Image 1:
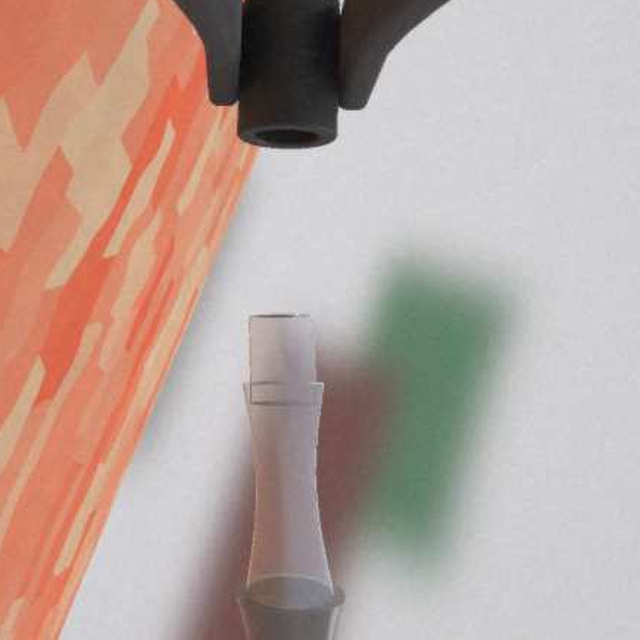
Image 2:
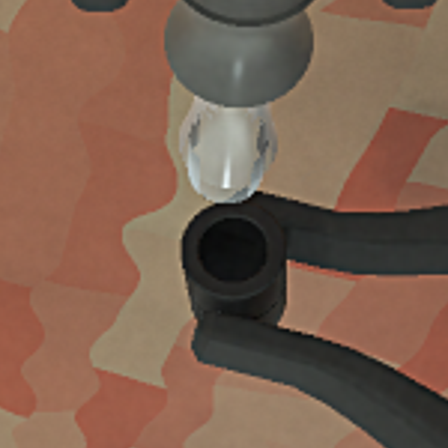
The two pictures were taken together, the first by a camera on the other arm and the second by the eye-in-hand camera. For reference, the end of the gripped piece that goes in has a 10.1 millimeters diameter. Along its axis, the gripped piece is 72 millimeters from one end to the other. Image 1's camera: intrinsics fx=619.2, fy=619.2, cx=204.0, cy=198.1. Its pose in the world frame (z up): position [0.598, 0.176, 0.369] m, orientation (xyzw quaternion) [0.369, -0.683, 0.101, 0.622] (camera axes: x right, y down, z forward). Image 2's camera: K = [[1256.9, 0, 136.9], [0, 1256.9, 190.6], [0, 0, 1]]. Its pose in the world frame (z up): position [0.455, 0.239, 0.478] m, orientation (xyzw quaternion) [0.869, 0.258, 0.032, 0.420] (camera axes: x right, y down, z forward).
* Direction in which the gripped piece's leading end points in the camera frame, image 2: [0.03, 0.33, 0.94]

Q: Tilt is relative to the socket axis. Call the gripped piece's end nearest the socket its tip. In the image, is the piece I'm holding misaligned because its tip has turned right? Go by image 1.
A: No
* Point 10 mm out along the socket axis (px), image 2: (230, 223)
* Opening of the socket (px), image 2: (233, 247)
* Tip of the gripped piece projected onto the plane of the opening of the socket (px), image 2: (233, 248)
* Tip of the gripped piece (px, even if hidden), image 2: (225, 169)
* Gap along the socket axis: 29.0 mm
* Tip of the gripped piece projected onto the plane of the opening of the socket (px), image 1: (286, 138)

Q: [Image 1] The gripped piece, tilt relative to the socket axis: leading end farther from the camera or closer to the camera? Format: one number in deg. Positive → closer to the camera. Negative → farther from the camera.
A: -5

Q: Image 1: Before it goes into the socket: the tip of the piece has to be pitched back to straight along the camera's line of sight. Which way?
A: Toward the lens
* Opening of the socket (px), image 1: (286, 138)
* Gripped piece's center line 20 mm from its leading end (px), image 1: (284, 450)

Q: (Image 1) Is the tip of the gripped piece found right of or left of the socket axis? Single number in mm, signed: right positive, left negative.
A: 0.0
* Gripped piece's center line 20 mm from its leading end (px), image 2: (231, 110)
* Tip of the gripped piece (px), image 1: (280, 316)
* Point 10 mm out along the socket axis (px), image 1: (284, 197)
